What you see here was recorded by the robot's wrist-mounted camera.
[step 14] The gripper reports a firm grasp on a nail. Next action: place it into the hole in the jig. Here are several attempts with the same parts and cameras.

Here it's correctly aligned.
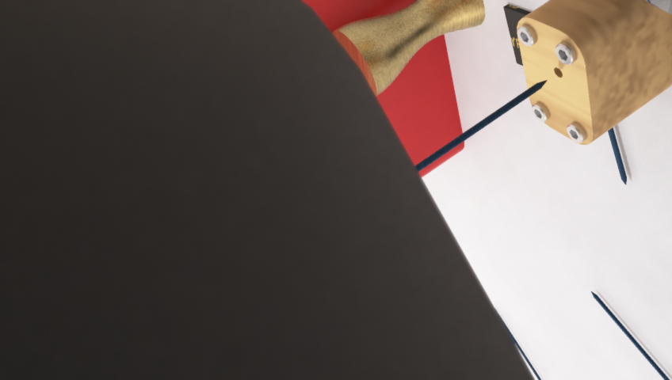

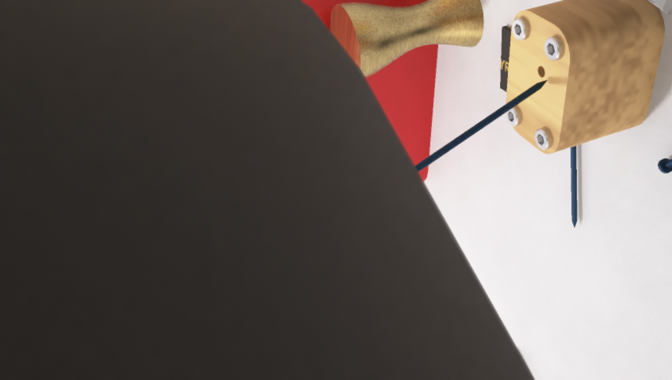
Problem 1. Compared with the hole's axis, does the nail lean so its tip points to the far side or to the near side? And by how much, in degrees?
Near side, 4 degrees
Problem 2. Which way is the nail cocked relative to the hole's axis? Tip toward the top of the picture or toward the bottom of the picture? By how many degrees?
Up, 17 degrees

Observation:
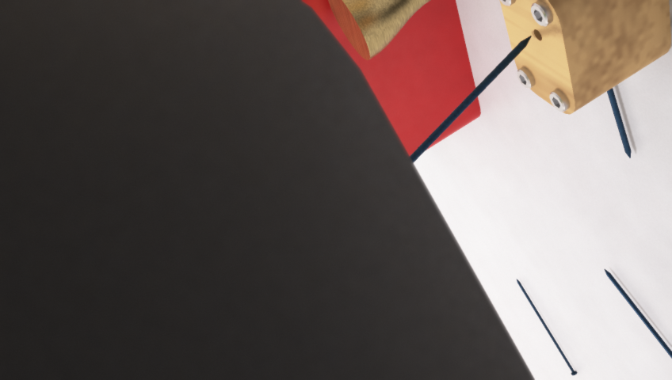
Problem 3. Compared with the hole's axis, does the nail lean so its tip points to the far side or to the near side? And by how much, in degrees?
Near side, 5 degrees
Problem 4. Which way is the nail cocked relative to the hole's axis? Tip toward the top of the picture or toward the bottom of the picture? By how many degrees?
Up, 14 degrees

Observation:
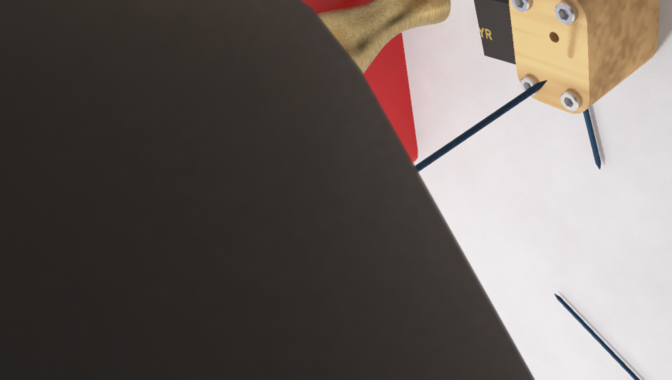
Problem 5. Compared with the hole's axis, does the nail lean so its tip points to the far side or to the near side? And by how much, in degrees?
Near side, 9 degrees

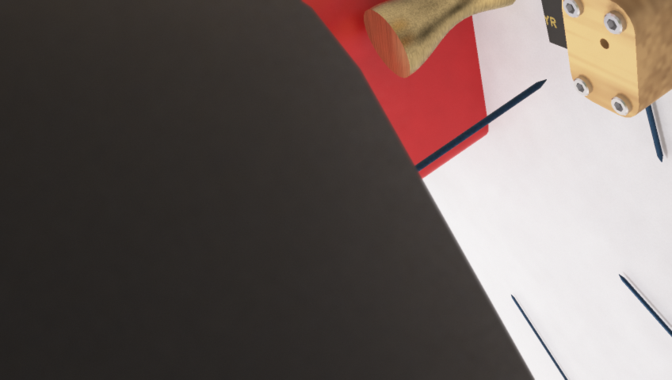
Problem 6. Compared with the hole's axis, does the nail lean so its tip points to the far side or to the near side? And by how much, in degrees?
0 degrees
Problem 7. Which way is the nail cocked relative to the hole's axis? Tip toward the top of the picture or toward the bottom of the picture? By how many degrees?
0 degrees

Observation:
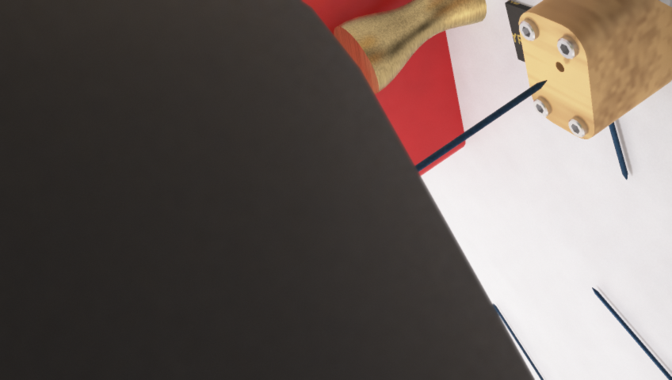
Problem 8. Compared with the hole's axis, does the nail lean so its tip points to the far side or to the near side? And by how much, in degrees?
0 degrees
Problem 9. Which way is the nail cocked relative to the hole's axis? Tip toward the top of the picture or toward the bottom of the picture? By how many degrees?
0 degrees

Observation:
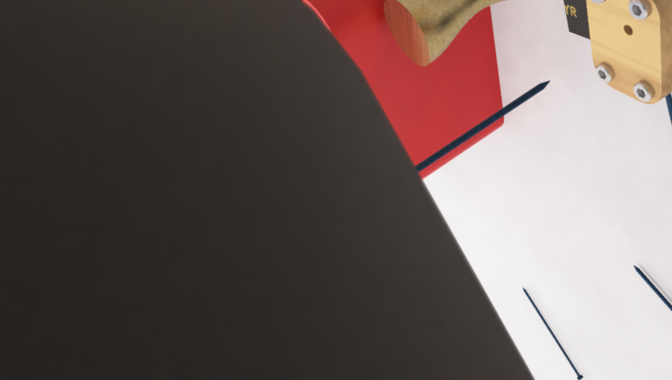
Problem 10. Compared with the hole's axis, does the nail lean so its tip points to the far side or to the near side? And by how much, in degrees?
Near side, 1 degree
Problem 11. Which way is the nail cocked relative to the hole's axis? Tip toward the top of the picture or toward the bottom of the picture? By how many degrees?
0 degrees

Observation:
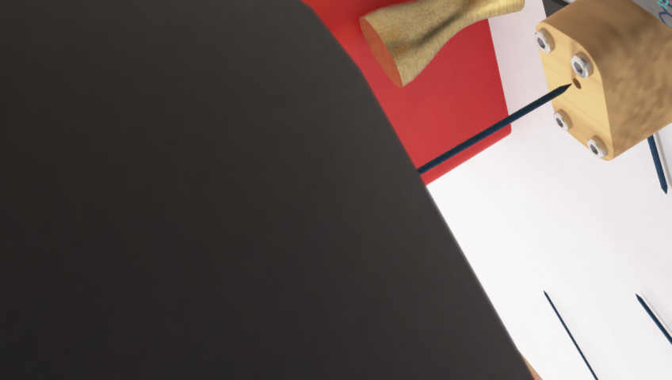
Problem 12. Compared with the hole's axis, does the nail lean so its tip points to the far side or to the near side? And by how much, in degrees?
Near side, 6 degrees
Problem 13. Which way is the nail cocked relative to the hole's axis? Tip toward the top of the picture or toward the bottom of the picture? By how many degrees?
Down, 2 degrees
